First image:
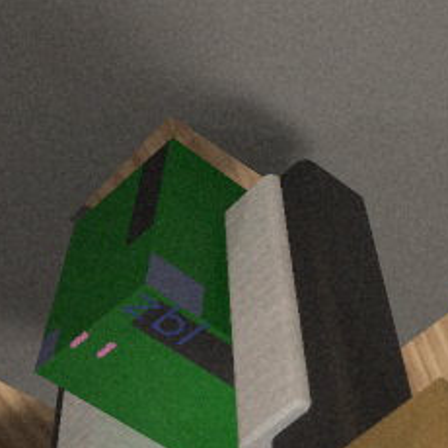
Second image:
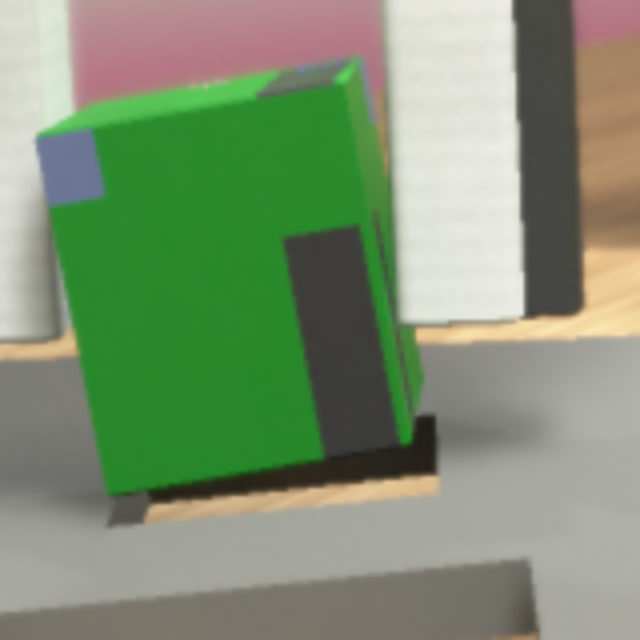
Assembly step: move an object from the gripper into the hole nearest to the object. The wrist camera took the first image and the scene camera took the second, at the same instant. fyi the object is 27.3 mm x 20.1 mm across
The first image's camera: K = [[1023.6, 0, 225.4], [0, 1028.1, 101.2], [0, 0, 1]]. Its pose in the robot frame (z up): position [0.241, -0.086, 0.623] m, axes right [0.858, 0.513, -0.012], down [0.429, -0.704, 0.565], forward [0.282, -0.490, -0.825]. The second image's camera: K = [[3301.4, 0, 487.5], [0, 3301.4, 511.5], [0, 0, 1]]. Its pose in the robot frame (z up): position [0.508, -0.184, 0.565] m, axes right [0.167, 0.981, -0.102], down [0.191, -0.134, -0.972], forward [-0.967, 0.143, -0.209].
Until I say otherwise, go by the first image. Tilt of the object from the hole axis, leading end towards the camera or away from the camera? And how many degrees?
towards, 3°

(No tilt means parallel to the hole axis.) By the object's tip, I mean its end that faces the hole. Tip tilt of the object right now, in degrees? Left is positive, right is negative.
-4°

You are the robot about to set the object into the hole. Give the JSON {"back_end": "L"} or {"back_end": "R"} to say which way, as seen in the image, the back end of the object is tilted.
{"back_end": "L"}

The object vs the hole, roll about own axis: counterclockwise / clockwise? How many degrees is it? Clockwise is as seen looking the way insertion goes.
clockwise, 2°

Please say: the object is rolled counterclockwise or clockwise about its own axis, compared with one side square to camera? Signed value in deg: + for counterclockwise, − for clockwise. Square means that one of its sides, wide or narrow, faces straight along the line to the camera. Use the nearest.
-35

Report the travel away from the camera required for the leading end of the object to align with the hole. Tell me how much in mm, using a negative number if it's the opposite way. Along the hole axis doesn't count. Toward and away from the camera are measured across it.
0

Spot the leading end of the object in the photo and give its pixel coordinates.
(205, 237)

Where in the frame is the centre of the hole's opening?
(206, 225)

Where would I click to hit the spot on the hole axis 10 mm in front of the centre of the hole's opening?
(204, 280)

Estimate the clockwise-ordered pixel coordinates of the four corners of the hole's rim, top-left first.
(170, 115), (344, 231), (238, 320), (68, 220)

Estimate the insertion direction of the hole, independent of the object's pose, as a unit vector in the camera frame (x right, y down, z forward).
[0.01, -0.57, 0.82]

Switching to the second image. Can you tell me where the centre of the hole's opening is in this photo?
(281, 467)

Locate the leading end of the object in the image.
(275, 437)

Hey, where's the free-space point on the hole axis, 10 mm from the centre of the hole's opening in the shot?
(264, 325)

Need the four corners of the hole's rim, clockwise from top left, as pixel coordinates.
(142, 444), (436, 413), (438, 493), (105, 527)

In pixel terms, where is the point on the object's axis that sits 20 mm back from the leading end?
(220, 152)

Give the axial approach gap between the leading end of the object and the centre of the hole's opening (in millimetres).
2 mm

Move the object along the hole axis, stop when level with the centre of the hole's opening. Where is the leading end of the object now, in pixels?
(278, 467)

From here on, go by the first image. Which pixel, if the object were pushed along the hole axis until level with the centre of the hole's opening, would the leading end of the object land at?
(205, 226)
